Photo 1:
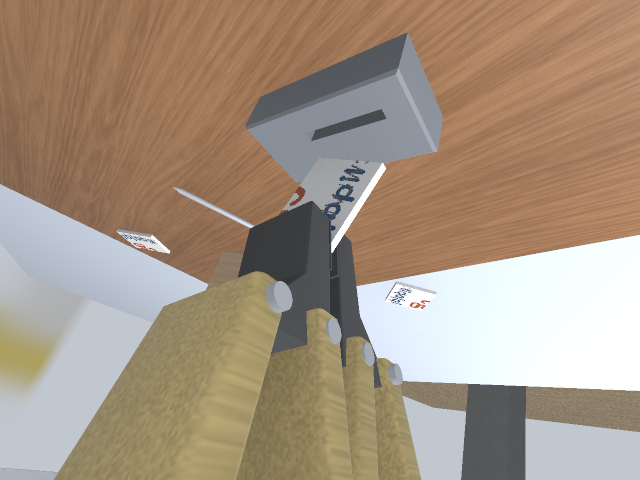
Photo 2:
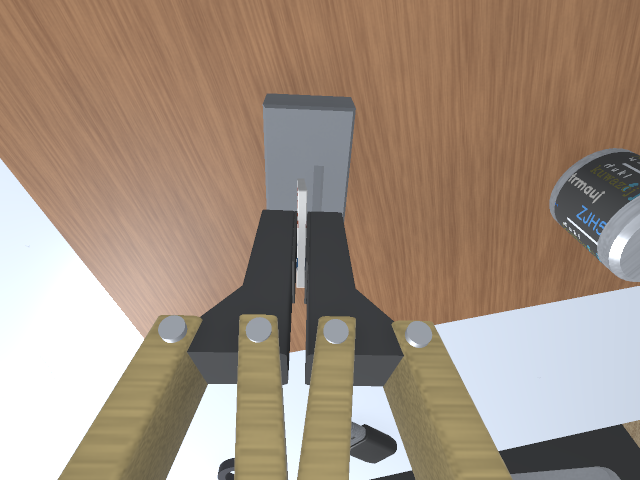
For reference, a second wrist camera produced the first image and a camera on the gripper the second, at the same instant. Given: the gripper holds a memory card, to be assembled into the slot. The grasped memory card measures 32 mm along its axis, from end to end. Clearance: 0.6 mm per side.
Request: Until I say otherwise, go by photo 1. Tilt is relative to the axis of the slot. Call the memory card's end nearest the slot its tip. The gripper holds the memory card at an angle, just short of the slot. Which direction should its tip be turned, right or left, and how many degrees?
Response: Left, 15.1 degrees

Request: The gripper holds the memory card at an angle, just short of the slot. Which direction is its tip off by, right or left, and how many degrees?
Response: Right, 15.1 degrees

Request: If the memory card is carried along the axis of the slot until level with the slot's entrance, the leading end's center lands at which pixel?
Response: (357, 139)

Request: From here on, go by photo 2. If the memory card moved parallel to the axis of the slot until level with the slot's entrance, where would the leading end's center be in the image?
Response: (300, 203)

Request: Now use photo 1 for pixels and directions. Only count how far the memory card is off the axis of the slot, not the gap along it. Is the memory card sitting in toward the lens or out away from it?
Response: out

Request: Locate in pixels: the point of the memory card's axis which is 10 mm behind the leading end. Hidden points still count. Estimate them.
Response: (331, 190)

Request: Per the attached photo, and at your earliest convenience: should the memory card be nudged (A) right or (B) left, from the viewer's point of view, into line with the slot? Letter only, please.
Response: B

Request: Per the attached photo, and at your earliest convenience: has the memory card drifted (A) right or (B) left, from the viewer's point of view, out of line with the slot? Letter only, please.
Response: A

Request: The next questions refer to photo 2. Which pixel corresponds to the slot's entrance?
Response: (317, 200)

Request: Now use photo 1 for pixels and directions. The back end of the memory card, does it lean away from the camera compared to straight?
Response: Yes

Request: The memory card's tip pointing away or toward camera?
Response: toward

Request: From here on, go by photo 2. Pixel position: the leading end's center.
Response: (300, 215)

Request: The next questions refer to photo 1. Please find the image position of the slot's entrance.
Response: (343, 126)

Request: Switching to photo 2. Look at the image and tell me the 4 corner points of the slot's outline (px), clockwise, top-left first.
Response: (314, 165), (324, 165), (320, 231), (311, 231)

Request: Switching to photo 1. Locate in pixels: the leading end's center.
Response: (350, 161)

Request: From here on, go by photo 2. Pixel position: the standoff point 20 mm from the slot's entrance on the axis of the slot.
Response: (319, 232)

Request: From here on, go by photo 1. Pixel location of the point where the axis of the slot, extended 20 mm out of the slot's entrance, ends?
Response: (324, 182)

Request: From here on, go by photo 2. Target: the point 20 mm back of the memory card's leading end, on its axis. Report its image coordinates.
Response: (301, 229)

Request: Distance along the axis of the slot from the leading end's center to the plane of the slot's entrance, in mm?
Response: 8 mm

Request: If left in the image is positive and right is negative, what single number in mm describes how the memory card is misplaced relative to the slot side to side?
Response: +6 mm

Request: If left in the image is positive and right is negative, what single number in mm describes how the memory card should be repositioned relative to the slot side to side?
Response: -6 mm
